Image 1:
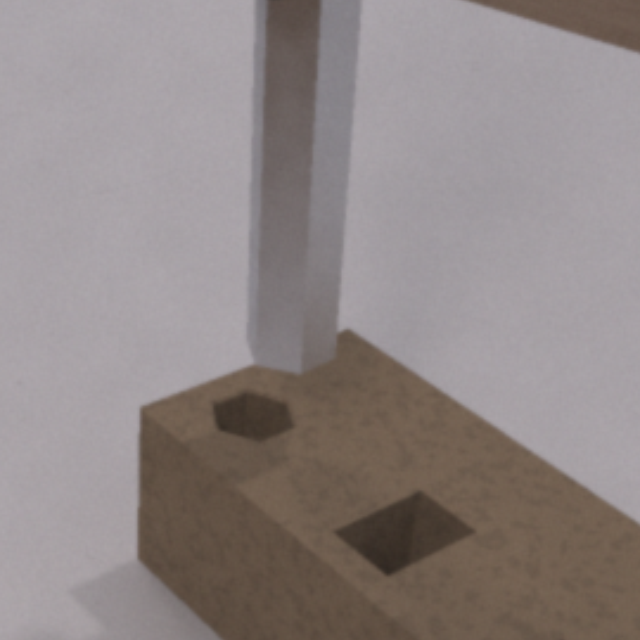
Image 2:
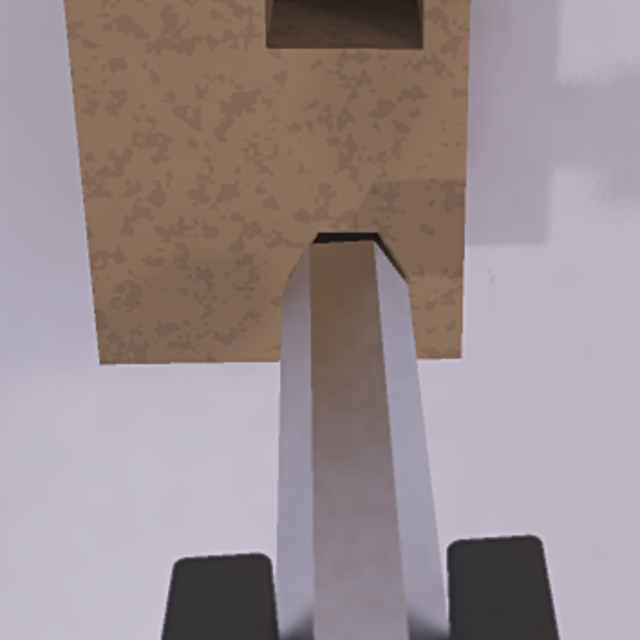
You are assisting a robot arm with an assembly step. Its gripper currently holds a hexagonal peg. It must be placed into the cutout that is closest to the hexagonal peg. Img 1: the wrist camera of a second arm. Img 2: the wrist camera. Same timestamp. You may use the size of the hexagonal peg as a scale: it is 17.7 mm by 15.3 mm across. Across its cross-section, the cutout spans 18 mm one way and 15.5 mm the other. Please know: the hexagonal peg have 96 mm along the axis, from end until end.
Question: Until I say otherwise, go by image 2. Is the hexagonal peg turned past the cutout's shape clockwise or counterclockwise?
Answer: counterclockwise
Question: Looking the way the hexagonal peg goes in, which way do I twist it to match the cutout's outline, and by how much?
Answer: Clockwise, 3°
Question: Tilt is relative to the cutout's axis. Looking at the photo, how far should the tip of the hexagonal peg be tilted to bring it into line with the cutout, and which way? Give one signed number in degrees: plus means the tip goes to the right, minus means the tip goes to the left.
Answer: 2°
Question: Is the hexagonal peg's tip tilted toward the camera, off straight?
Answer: Yes.
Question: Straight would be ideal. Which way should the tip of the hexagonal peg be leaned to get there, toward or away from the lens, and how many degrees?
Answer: Away from the lens, 2°
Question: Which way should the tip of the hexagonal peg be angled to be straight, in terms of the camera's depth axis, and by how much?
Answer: Away from the camera, 2°
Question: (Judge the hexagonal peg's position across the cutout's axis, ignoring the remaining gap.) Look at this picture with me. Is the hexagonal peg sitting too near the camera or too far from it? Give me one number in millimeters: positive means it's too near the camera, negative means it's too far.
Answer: +8.8 mm
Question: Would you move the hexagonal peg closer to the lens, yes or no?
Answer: No
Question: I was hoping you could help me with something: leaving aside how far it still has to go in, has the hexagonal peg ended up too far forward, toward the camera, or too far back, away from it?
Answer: forward
